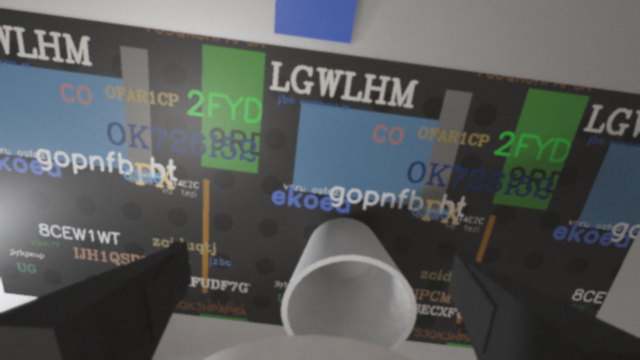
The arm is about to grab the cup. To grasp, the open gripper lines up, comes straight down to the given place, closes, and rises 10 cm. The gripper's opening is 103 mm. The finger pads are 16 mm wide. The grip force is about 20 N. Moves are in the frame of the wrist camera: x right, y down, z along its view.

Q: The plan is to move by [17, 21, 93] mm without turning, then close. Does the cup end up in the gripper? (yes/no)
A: yes

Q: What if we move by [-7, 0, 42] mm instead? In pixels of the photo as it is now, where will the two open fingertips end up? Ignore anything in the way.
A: [209, 242] and [405, 249]

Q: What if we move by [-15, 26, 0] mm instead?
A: [153, 327] and [413, 338]
